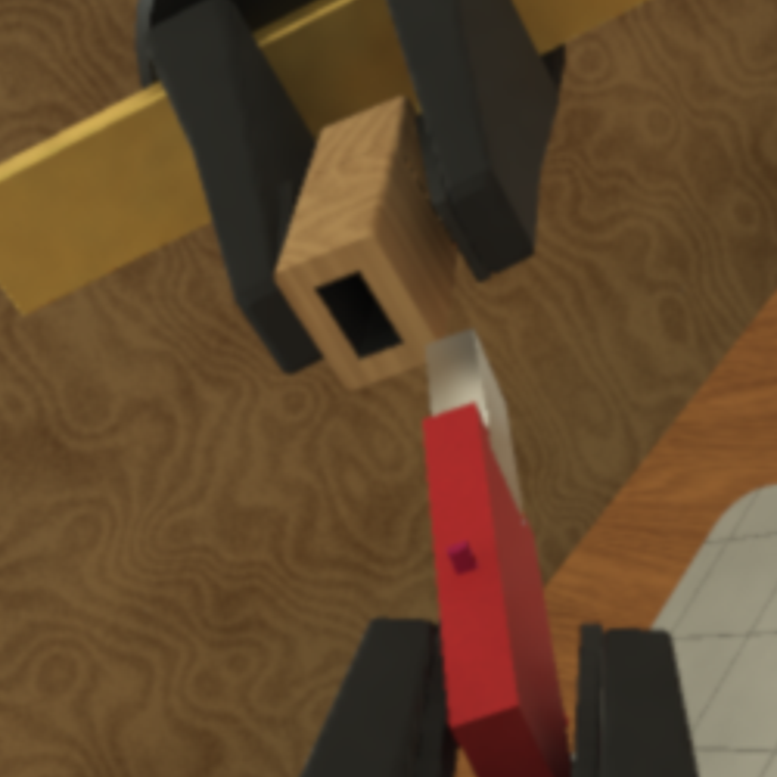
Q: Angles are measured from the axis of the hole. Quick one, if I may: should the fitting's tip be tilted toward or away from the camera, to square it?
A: Toward

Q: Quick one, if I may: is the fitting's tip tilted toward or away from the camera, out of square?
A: Away

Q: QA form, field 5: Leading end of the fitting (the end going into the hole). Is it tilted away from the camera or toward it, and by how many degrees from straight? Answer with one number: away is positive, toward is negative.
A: 5°

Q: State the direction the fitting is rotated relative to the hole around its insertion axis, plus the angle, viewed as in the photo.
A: clockwise, 7°

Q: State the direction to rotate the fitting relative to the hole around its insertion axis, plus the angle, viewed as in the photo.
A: counterclockwise, 7°

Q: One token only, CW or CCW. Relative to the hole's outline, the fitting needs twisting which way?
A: CCW

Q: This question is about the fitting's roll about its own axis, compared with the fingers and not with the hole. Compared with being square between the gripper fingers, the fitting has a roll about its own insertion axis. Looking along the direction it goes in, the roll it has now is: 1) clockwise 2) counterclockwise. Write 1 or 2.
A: 2

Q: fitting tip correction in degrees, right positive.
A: 8

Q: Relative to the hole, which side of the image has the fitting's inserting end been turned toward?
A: Left

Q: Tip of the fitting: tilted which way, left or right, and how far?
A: 8° to the left

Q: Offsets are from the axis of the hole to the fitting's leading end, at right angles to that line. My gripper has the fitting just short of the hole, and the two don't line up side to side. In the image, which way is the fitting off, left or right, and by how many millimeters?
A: Right, 12 mm
